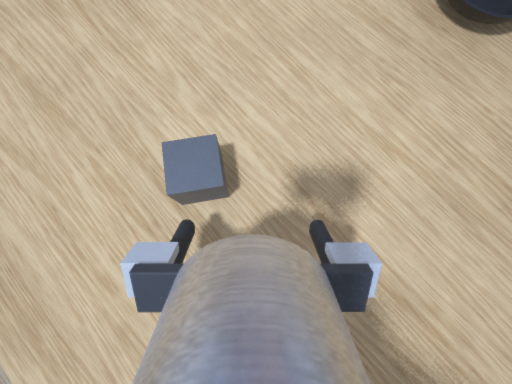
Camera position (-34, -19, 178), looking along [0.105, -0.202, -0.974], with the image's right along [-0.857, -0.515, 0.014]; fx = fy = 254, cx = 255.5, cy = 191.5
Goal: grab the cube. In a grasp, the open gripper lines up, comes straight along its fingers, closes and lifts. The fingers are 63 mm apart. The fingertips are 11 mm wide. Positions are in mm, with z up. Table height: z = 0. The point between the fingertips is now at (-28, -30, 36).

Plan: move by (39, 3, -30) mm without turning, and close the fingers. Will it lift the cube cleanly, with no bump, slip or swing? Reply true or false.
false

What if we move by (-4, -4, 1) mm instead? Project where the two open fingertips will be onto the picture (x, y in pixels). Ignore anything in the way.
(205, 225) and (319, 225)

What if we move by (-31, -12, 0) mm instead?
(255, 237) and (369, 237)
